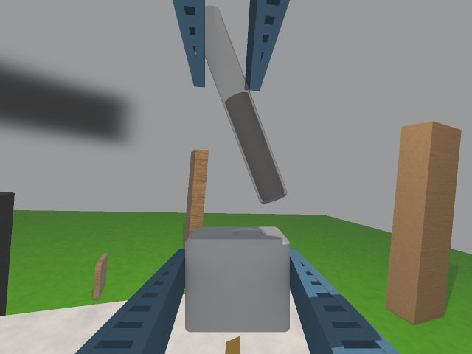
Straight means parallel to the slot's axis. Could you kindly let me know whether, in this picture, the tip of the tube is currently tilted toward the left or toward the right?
The tip is tilted toward the right.
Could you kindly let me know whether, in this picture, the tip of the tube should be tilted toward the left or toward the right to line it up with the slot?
The tip should be tilted toward the left.
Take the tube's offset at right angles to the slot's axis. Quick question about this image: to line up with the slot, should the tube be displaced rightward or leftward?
It should be displaced leftward.
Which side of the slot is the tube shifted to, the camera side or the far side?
The camera side, 10.2 mm.
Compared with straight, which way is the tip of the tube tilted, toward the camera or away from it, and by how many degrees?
Away from the camera, 4°
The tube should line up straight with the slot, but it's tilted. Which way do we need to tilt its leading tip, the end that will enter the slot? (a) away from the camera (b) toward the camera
b
